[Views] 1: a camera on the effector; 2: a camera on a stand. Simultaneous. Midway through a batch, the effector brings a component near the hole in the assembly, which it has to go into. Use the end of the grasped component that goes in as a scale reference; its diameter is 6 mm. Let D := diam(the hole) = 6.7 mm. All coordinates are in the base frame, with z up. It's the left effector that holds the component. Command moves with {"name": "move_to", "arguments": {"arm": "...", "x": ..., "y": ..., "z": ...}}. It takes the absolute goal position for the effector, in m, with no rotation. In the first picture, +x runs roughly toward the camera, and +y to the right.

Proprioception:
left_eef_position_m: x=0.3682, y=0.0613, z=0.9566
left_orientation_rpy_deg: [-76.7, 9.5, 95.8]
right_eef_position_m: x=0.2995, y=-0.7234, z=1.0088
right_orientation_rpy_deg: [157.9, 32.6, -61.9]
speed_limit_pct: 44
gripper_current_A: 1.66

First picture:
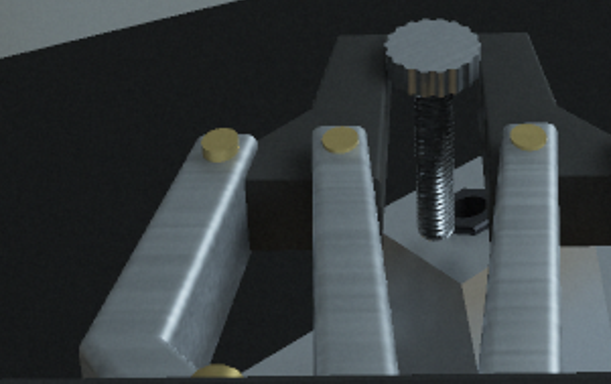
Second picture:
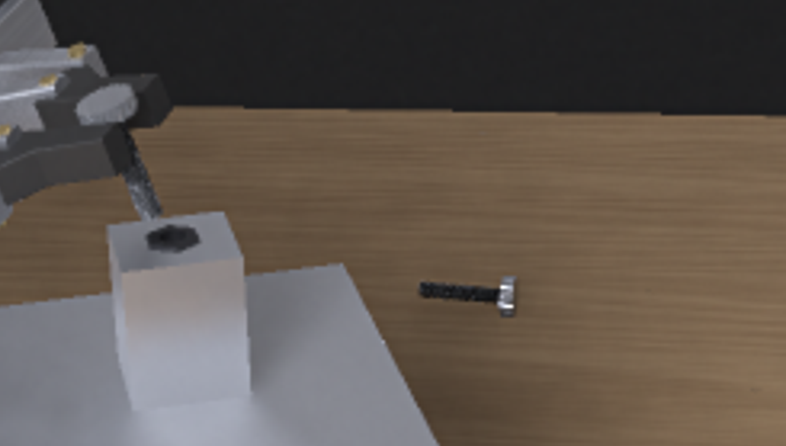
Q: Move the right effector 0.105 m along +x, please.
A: {"name": "move_to", "arguments": {"arm": "right", "x": 0.4045, "y": -0.7234, "z": 1.0088}}

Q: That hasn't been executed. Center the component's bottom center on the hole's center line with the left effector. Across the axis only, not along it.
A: {"name": "move_to", "arguments": {"arm": "left", "x": 0.3596, "y": 0.0658, "z": 0.9566}}
